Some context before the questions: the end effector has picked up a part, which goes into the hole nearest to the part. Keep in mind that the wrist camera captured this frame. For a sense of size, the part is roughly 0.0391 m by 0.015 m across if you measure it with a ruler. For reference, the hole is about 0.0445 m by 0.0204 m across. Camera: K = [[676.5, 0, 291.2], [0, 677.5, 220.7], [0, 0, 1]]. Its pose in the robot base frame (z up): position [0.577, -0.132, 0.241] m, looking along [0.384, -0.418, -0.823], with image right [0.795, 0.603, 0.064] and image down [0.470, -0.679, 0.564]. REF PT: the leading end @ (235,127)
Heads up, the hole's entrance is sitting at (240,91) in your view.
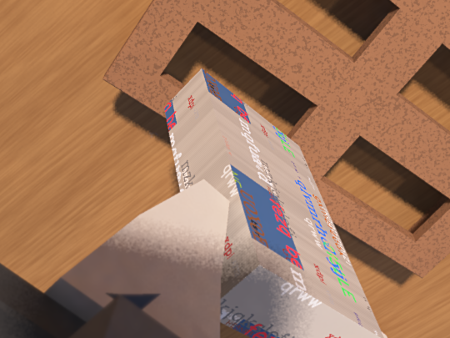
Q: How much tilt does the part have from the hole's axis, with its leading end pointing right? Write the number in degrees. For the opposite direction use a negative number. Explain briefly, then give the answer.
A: Leading end at (235,127)
50 mm back along its center line: (273,244)
If it were straight, that would be at (233,229)
The difference has a component of 39.7 px right
At about 4.45 px/mm, that's 39.7 / 4.45 = 8.9 mm
Its back end leans asin(8.9 / 50) = 10° that way, so its leading end points left
Answer: -10
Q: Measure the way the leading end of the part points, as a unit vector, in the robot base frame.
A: [-0.20, -0.02, -0.98]
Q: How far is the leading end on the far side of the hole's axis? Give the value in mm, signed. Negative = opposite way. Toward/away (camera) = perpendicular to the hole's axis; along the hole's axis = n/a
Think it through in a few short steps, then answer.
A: Leading end at (235,127), hole at (240,91)
Gap along the axis ≈ 19.8 mm
Pushed straight in, it lands at (235,98)
Its miss has a component of 7.3 px to the far side
Scale that way ≈ 3.05 px/mm
Offset = 7.3 / 3.05 = 2.4 mm
Answer: 2.4
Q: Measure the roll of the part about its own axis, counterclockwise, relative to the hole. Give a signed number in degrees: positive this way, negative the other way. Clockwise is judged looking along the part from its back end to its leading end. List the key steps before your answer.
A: Across its leading end, its midline runs from (216,145) to (253,109)
Matched to the hole, that would run from (219,147) to (250,107)
So it's rolled about 9° clockwise
Answer: -9
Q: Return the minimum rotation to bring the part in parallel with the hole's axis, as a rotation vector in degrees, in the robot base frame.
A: [1, -12, 0]
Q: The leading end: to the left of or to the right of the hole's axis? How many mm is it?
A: Left, 1.6 mm
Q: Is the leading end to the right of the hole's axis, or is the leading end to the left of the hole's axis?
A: Left
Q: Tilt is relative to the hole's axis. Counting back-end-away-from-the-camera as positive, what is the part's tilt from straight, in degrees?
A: 6 degrees
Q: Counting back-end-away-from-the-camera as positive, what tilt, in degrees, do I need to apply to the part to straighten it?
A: -6 degrees
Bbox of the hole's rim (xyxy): [159, 21, 318, 152]
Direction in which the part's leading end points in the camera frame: [-0.24, -0.63, 0.74]
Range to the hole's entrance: 21.1 cm
